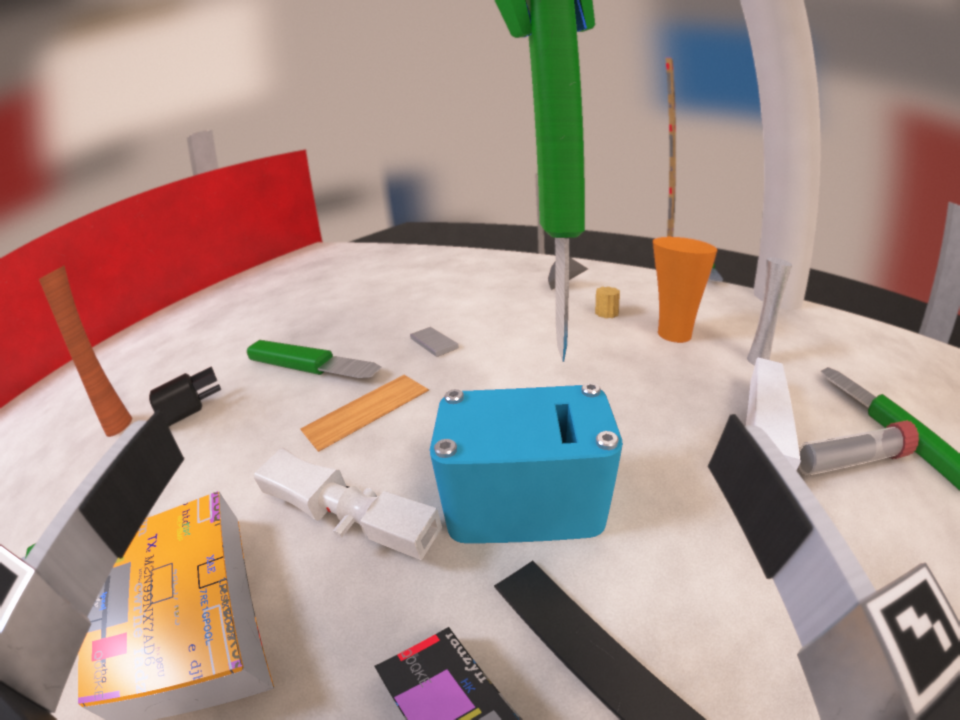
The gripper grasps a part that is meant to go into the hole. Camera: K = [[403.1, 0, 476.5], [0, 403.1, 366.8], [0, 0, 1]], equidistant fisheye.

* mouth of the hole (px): (565, 421)
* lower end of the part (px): (560, 353)
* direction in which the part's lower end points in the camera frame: [0.08, 0.85, 0.52]
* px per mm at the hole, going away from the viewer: 1.9
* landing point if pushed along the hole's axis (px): (559, 385)
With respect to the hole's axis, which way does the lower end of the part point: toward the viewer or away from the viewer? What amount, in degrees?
0 degrees
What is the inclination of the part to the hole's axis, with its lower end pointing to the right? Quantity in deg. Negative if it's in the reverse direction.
-1
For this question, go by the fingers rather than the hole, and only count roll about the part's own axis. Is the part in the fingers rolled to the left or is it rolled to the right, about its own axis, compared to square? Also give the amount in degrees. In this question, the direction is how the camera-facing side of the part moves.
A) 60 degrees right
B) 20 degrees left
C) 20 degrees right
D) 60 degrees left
B
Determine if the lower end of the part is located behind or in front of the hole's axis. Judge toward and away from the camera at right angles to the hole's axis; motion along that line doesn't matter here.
behind
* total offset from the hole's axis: 21.2 mm
